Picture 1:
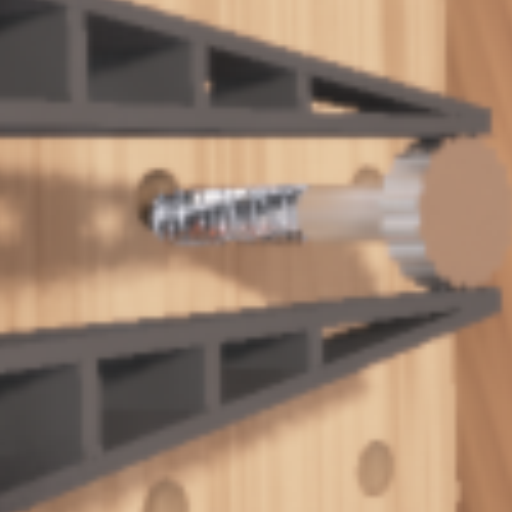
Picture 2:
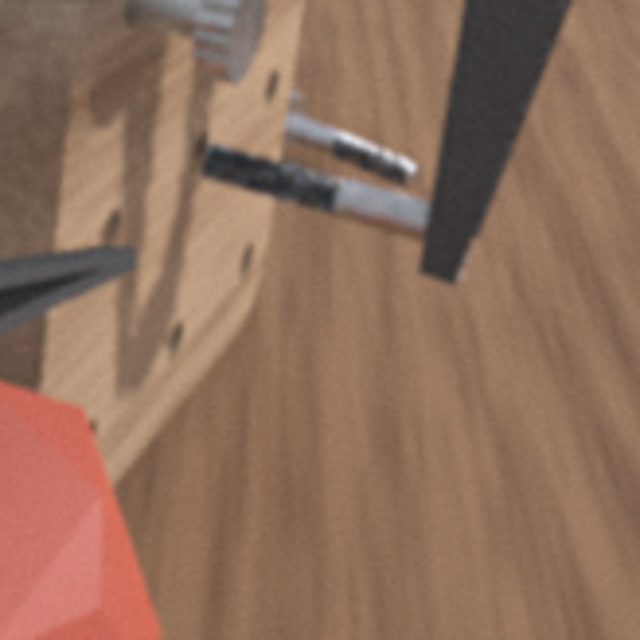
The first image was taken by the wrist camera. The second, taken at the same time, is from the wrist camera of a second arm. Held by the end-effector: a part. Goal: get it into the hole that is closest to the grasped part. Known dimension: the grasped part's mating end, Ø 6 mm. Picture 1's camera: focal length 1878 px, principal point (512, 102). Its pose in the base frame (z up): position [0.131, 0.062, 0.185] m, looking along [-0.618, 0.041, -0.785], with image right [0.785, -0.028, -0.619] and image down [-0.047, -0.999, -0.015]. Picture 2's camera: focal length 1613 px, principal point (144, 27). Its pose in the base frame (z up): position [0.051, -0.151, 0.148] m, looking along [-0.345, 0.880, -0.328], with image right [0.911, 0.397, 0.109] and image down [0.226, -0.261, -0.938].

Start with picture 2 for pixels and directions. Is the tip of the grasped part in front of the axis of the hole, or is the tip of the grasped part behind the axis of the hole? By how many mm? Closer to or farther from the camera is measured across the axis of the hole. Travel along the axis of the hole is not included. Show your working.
Picture 2: tip at (207, 159), hole at (200, 152)
Picture 1: tip at (172, 216), hole at (159, 200)
Let g be the gap along the axis, d the offset away from picture 2's camera, and s the offset downward in picture 2
s ≈ 0.8 mm
In picture 2 it looks 1.3 mm out along the axis: 0.96 g + 0.29 d = 1.3
In picture 1 it looks 1.8 mm across the axis (down is positive): -0.91 d + 0.41 s = 1.8
Solving: g = 1.8 mm, d = -1.6 mm
Answer: 1.6 mm in front

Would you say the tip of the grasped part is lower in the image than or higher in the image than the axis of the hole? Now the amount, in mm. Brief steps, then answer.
Tip at (207, 159), hole at (200, 152)
Gap along the axis ≈ 1.9 mm
Pushed straight in, it lands at (195, 156)
Its miss has a component of 5.4 px toward the bottom of the picture
Scale that way ≈ 6.67 px/mm
Offset = 5.4 / 6.67 = 0.8 mm
Answer: 0.8 mm lower

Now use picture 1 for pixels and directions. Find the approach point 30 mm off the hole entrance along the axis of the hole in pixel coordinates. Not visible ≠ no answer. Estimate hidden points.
(368, 195)

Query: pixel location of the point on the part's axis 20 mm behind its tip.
(310, 214)

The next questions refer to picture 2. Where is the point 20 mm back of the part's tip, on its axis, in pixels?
(334, 196)

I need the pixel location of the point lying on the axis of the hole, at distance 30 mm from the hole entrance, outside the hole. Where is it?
(392, 204)

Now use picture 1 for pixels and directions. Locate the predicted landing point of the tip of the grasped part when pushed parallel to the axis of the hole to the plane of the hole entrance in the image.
(160, 216)
